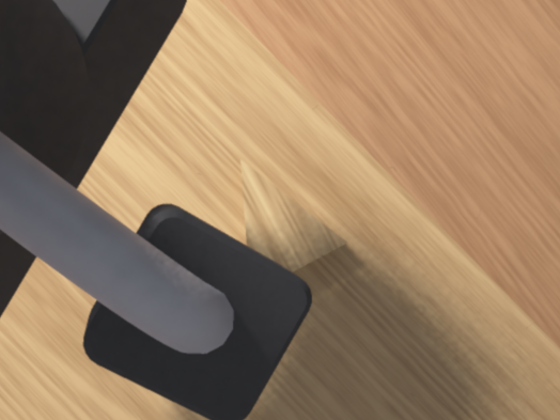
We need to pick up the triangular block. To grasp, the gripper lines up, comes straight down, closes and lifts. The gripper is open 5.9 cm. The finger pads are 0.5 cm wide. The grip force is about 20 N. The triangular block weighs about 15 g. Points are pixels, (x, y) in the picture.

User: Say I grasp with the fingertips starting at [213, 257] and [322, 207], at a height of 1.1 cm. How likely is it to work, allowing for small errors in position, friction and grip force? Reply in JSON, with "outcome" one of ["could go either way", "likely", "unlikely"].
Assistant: {"outcome": "likely"}
